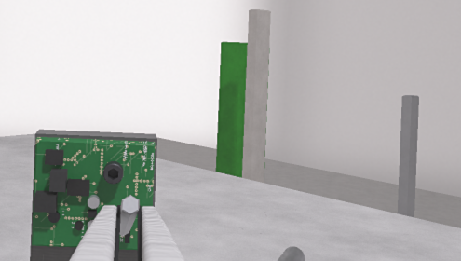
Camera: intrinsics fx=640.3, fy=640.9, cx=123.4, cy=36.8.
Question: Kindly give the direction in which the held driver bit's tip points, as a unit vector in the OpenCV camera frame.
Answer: [-0.03, 0.38, 0.93]

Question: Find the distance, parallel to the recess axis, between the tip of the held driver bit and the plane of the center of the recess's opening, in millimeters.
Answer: Hard to tell when looking along the axis: about 77 to 109 mm. A side view would settle it.

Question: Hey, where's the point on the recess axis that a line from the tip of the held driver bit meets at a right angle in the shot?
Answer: (109, 226)

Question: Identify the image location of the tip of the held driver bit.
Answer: (122, 228)

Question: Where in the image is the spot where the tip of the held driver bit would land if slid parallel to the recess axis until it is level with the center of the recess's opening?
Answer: (123, 175)

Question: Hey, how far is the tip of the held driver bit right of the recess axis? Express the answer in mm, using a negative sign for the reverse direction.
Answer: 5

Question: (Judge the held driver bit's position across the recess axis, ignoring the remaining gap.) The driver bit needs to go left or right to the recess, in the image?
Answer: Left

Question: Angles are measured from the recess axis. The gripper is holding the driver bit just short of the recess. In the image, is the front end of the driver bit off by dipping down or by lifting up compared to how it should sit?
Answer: down

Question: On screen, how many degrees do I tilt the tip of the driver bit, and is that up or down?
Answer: 22°, up

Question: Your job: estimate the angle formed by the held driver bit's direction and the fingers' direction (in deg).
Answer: 33°

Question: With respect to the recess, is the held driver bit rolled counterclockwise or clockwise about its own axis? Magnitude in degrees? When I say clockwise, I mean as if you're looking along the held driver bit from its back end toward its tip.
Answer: Counterclockwise, 1°

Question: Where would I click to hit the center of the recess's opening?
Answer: (113, 174)

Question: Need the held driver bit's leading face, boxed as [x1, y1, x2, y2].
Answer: [116, 221, 129, 235]
